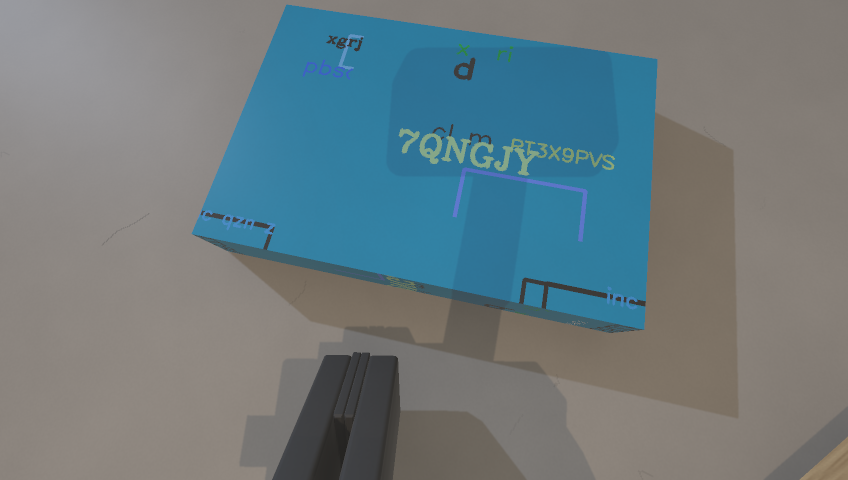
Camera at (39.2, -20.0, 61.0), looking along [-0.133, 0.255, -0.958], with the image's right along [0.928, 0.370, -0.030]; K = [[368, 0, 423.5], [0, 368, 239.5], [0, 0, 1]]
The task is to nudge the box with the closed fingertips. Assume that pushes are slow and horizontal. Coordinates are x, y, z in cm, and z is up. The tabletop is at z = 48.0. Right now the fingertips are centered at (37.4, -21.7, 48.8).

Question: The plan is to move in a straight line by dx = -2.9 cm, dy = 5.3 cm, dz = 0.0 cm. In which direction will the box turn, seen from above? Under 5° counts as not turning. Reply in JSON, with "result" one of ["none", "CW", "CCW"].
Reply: {"result": "CW"}

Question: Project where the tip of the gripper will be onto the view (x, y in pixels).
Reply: (352, 202)

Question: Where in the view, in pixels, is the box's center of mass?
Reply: (437, 157)
